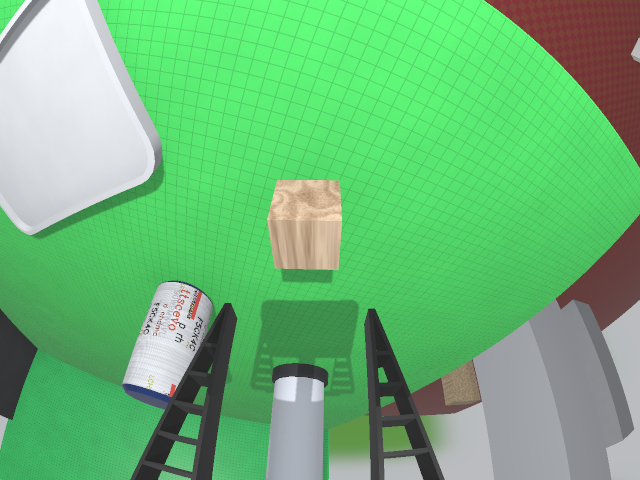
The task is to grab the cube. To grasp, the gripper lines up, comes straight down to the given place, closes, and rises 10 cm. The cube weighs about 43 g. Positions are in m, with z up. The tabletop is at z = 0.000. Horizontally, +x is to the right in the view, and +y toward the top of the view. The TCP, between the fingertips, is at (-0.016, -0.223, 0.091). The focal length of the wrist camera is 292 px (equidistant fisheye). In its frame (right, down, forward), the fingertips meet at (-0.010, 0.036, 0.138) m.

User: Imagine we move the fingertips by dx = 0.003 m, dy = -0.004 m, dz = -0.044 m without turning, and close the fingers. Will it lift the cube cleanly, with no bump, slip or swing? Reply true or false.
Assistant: false

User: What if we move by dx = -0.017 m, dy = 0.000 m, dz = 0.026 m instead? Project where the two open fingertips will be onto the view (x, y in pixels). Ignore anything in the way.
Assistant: (190, 353) and (331, 365)

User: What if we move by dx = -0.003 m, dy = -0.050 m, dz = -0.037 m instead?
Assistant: (257, 304) and (349, 307)

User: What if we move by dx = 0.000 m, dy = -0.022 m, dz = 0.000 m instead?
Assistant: (243, 332) and (360, 337)

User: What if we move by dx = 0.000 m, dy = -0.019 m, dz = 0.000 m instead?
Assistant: (242, 329) and (361, 334)

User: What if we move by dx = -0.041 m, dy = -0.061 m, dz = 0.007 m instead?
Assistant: (197, 361) and (291, 371)

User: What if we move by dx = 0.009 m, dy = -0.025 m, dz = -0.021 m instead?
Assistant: (264, 304) and (373, 307)

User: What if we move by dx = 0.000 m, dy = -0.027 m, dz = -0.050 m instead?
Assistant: (258, 269) and (355, 272)

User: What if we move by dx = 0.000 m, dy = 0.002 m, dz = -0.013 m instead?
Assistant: (238, 288) and (364, 292)
